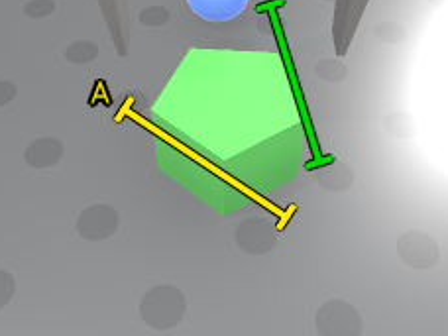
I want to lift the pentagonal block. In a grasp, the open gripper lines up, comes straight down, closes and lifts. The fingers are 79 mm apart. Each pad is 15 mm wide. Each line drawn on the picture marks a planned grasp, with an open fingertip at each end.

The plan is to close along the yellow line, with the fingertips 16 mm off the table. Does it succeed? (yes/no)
yes
